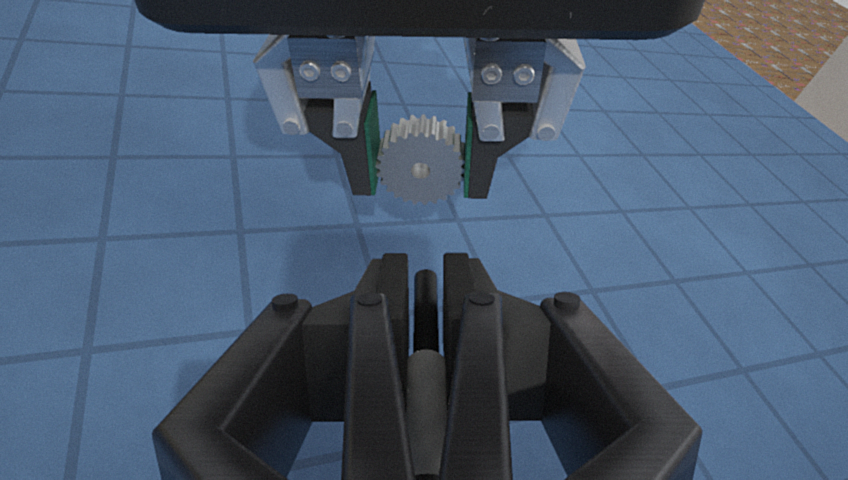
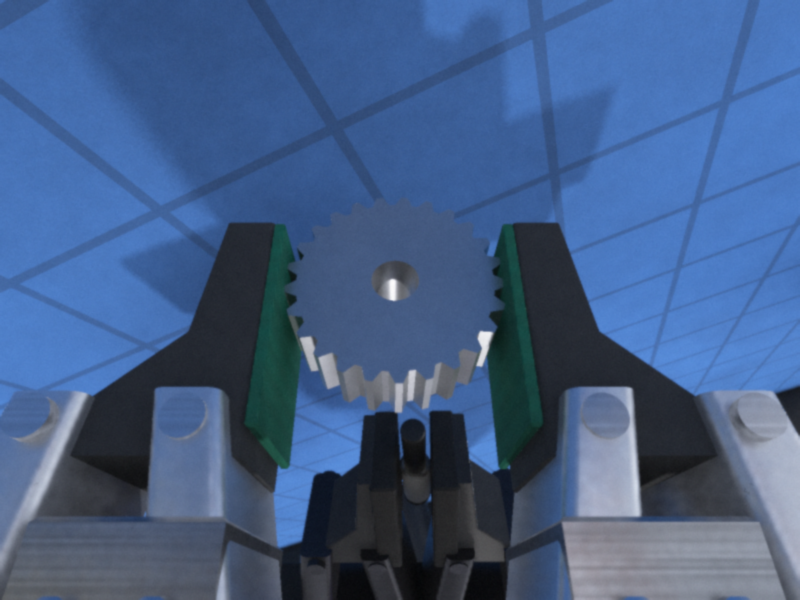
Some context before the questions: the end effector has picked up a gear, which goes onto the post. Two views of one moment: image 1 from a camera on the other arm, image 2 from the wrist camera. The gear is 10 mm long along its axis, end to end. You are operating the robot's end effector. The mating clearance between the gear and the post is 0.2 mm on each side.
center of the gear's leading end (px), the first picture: (420, 170)
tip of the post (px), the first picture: (425, 276)
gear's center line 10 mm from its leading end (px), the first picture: (422, 152)
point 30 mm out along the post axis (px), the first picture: (425, 202)
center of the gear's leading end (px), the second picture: (395, 318)
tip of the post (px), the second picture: (412, 430)
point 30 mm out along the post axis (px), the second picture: (408, 369)
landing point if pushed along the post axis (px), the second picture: (406, 430)
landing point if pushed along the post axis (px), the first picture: (420, 276)

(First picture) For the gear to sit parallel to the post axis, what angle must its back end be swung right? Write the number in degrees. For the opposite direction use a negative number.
-3.2

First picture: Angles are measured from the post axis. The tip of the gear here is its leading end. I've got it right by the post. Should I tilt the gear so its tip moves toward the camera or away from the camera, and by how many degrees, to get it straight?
Tip toward the camera, 3.0°

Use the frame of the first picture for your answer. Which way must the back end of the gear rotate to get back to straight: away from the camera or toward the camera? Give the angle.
Away from the camera, 3.0°

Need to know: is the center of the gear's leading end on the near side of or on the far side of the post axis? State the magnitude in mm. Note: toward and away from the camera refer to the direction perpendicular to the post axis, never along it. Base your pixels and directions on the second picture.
far side, 0.2 mm
